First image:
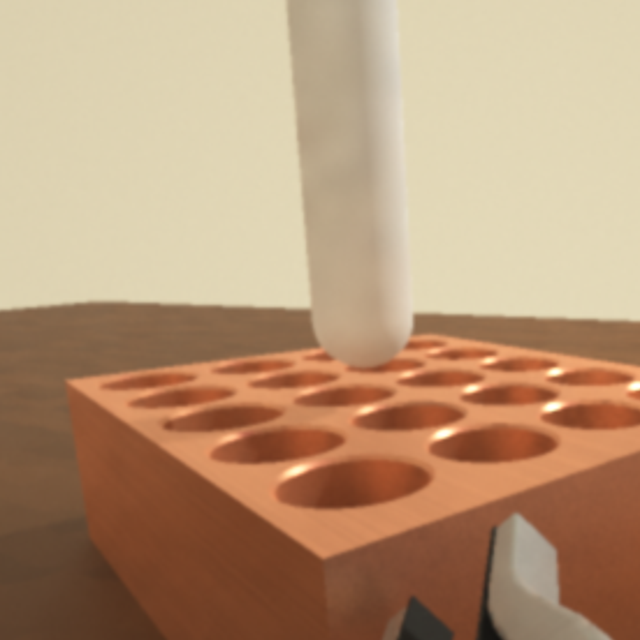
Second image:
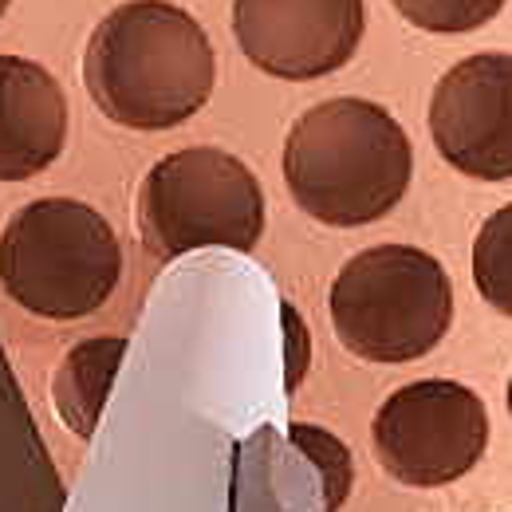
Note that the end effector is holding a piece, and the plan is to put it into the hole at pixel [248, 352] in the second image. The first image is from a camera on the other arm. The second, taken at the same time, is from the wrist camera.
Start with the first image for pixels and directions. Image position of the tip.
[366, 366]
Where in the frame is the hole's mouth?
[408, 414]
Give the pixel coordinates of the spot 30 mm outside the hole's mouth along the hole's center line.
[402, 306]
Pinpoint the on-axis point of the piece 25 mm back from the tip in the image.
[360, 279]
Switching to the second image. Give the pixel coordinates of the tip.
[216, 294]
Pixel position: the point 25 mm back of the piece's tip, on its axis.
[210, 328]
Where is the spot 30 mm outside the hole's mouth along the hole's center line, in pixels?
[247, 399]
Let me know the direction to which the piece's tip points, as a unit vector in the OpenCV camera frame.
[0.00, -0.25, 0.97]
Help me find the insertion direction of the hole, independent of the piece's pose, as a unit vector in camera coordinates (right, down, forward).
[0.00, -0.25, 0.97]
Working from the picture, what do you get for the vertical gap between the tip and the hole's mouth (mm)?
11.3 mm
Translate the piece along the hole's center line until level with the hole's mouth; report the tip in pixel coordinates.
[218, 280]
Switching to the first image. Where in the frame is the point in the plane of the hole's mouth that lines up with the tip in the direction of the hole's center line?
[369, 404]
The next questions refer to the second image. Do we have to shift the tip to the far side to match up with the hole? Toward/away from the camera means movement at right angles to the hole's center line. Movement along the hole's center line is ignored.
Yes
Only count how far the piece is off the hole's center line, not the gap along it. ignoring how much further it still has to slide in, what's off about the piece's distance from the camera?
it's too close
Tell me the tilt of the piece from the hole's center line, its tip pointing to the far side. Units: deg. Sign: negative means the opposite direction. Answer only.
0
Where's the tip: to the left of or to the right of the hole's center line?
Left
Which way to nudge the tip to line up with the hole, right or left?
Right
